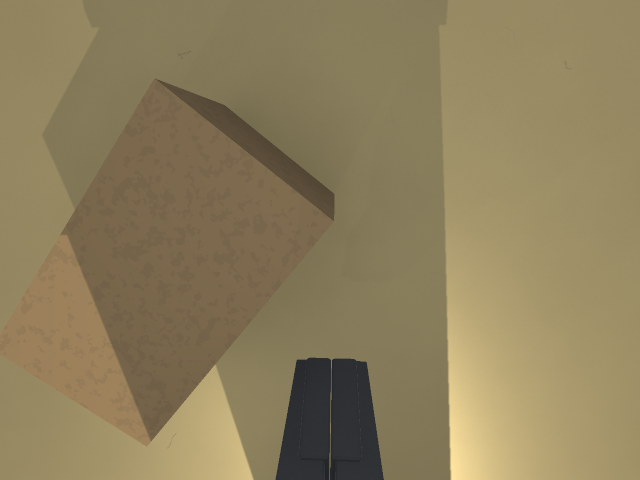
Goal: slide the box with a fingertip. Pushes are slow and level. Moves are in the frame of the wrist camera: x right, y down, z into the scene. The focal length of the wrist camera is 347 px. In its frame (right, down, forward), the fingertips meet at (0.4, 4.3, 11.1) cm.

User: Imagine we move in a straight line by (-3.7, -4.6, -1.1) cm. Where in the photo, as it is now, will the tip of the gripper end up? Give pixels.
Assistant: (206, 227)

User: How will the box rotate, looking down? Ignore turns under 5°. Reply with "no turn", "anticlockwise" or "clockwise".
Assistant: anticlockwise

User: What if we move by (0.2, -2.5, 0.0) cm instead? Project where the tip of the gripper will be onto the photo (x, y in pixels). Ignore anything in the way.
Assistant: (337, 295)

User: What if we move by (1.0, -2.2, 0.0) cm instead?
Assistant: (363, 304)

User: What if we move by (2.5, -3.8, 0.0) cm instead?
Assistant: (408, 253)

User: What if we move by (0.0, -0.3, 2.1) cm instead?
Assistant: (329, 345)

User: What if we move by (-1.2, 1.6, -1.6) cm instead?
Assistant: (288, 453)

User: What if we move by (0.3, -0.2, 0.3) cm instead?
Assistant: (340, 363)

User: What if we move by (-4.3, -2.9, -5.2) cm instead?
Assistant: (90, 320)
